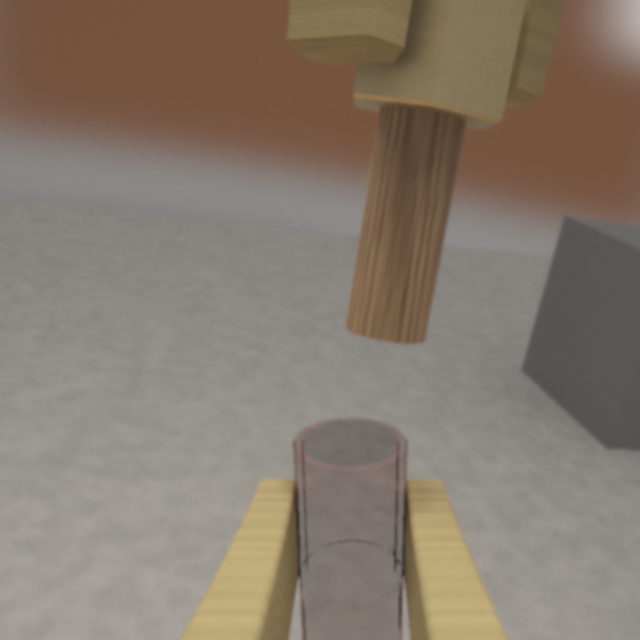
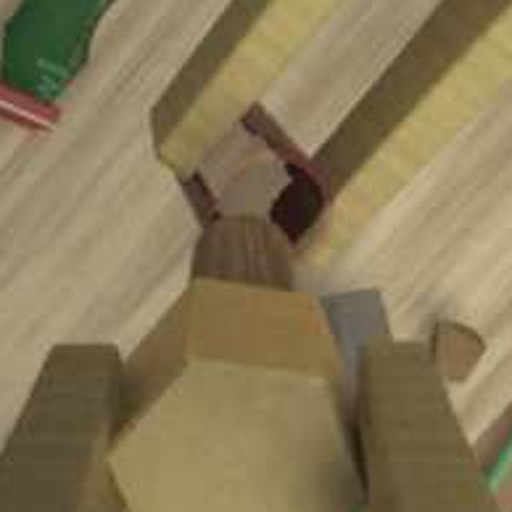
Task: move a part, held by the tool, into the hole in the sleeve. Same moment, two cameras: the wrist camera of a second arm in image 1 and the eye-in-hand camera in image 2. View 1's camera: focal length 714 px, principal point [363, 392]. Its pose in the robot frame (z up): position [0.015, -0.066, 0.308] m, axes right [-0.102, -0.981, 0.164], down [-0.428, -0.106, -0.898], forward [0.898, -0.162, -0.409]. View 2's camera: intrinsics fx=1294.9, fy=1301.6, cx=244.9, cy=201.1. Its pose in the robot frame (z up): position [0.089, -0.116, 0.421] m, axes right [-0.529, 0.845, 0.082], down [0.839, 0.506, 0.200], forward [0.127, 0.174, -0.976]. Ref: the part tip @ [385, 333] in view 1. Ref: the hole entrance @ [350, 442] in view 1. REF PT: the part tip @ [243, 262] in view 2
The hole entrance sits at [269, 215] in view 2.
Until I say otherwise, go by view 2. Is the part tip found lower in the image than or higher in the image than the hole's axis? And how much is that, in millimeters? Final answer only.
0 mm

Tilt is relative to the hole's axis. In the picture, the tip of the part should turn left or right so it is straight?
left

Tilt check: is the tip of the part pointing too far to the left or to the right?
right

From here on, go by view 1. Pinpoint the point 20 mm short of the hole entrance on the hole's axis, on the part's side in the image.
[349, 318]

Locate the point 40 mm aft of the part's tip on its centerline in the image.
[435, 47]

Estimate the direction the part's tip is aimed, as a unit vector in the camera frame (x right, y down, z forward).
[-0.16, 0.95, 0.27]

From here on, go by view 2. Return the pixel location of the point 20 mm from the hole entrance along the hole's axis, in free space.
[306, 269]

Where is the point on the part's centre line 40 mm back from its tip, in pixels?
[238, 422]

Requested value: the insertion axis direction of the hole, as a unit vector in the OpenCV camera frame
[-0.20, -0.31, 0.93]

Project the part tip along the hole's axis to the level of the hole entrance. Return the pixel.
[218, 218]

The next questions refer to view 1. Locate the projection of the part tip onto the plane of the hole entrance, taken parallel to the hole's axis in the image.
[383, 429]
